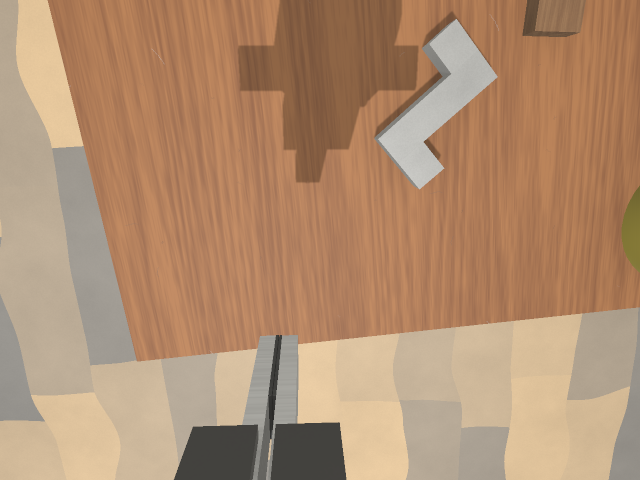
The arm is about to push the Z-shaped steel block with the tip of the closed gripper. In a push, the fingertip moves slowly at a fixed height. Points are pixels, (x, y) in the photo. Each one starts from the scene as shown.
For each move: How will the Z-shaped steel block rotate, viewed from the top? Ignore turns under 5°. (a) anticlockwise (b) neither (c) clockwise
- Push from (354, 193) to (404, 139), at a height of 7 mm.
b
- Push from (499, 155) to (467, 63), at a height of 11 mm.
a
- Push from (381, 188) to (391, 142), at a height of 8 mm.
c
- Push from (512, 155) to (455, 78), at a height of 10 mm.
a
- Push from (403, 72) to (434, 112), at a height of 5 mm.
b
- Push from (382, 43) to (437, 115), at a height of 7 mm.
b
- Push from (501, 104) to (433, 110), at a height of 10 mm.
a
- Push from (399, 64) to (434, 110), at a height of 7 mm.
b
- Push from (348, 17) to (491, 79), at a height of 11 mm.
c
